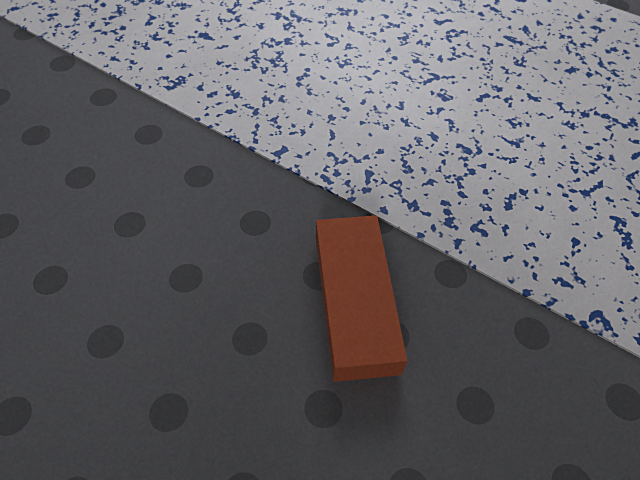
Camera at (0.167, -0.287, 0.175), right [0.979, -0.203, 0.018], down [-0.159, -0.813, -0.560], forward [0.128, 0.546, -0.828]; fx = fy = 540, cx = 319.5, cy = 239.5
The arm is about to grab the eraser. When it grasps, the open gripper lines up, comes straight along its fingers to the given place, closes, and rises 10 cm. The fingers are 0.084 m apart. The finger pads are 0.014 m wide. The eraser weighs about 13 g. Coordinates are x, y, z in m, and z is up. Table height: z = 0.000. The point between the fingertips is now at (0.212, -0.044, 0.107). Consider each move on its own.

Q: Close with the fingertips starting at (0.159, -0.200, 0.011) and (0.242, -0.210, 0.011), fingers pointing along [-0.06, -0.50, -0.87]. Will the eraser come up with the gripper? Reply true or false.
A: true

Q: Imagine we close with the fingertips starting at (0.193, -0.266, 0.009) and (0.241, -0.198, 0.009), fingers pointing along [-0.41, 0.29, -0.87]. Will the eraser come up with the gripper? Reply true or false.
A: false

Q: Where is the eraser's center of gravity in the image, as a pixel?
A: (356, 293)

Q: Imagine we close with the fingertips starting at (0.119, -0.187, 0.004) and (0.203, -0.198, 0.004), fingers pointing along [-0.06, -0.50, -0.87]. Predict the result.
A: A finger hits the eraser on the way in.

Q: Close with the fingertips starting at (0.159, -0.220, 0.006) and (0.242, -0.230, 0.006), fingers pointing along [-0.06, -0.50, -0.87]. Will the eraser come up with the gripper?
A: Yes
